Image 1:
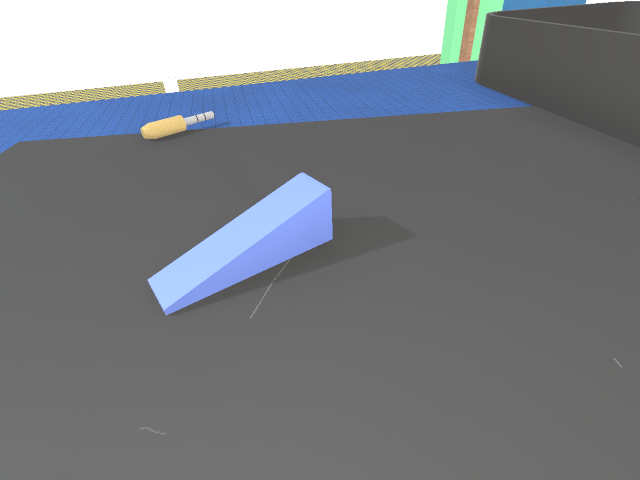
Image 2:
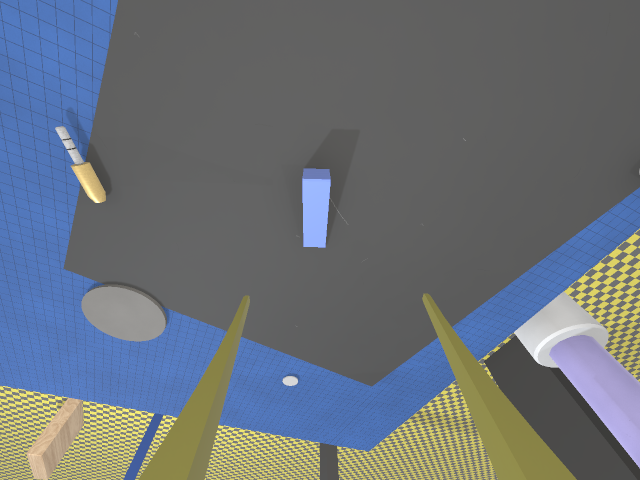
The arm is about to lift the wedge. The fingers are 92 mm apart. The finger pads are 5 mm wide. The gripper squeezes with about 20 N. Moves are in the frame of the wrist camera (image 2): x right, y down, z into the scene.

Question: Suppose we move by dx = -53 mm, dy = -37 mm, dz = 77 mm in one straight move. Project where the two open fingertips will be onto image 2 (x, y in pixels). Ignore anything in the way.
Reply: [209, 232] and [322, 231]

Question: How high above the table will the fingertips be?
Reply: 49 mm

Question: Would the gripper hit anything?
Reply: No.

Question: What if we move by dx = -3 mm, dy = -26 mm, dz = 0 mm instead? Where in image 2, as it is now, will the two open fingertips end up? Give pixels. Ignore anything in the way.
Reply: [244, 248] and [418, 246]

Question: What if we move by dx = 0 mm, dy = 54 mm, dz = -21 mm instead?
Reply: [237, 427] and [440, 424]
